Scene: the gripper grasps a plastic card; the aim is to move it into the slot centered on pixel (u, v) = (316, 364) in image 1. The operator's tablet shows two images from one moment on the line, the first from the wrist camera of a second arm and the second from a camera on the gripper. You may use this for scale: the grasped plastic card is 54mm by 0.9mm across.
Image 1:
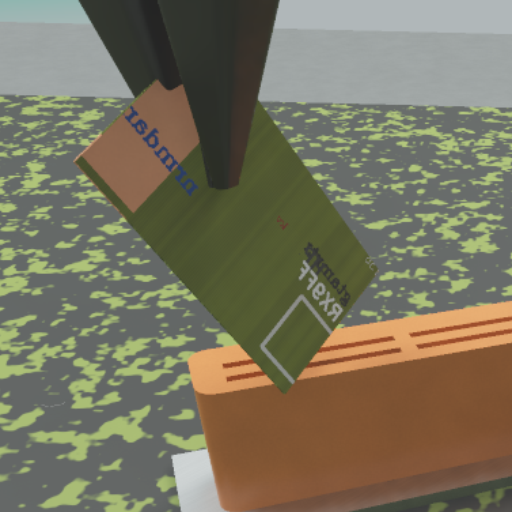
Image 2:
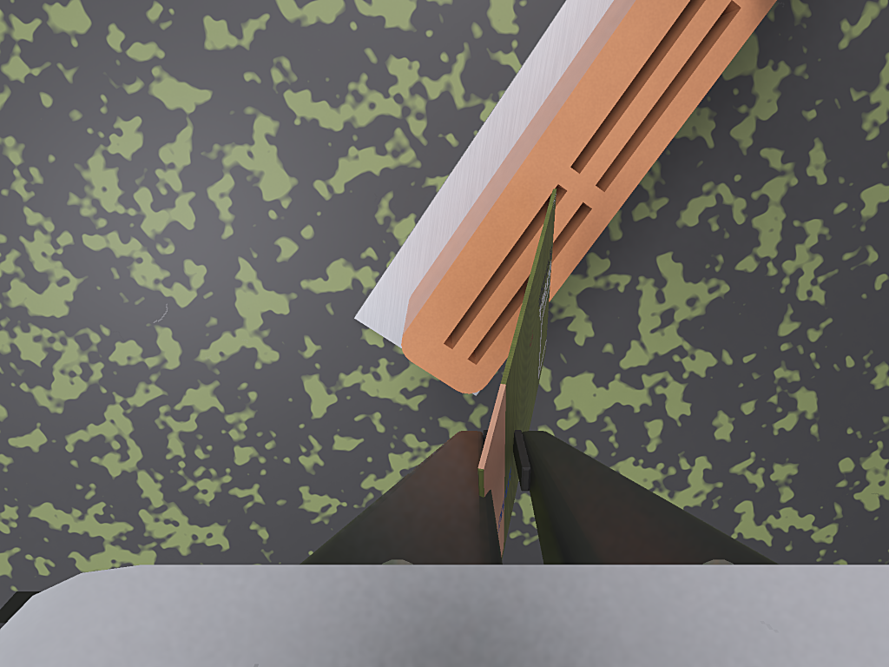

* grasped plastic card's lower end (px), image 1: [333, 330]
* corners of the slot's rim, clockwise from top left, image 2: [583, 202], [592, 208], [476, 365], [467, 359]
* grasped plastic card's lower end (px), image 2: [549, 277]
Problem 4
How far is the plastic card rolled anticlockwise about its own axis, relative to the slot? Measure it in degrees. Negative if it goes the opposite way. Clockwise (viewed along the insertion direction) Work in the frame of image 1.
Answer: +34
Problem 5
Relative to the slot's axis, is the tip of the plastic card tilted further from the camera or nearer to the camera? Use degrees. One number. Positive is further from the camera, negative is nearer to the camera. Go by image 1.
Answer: +6
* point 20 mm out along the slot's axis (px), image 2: [537, 304]
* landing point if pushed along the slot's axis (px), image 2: [542, 269]
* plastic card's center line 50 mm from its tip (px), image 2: [517, 413]
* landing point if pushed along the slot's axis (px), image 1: [337, 361]
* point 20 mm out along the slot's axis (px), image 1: [308, 307]
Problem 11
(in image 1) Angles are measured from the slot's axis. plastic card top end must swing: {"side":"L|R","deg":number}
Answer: {"side":"R","deg":28}
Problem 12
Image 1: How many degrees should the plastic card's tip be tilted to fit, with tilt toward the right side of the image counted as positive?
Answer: -28°
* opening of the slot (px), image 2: [527, 286]
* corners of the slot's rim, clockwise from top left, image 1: [225, 376], [399, 347], [402, 351], [227, 381]
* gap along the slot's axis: 11.1 mm
